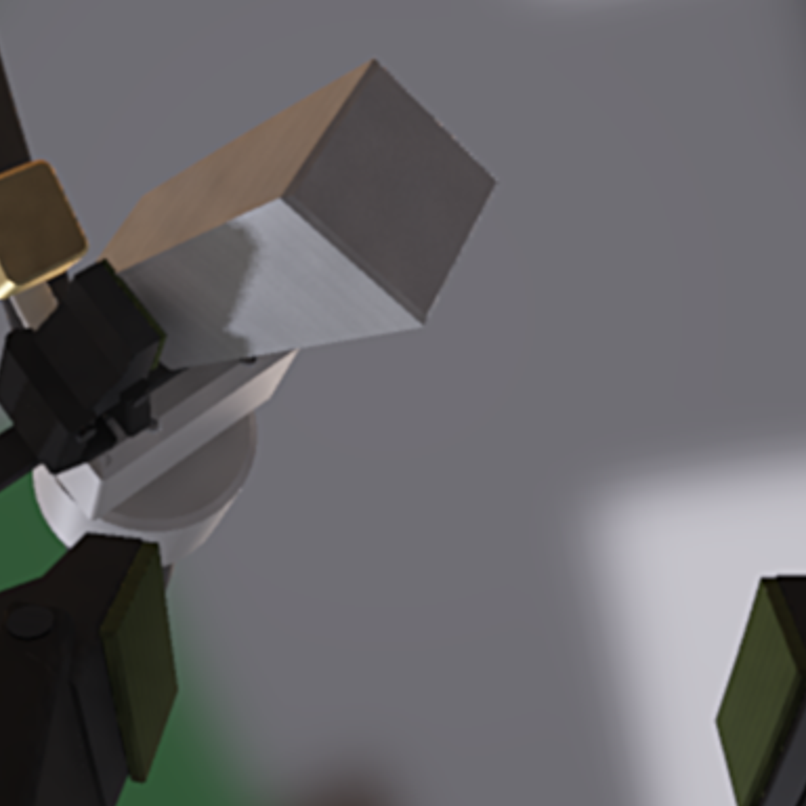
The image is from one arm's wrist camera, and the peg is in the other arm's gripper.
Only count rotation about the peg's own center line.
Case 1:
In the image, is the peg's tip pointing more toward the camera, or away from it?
Toward
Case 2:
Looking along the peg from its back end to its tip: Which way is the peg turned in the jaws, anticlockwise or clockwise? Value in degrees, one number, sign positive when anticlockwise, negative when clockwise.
-24
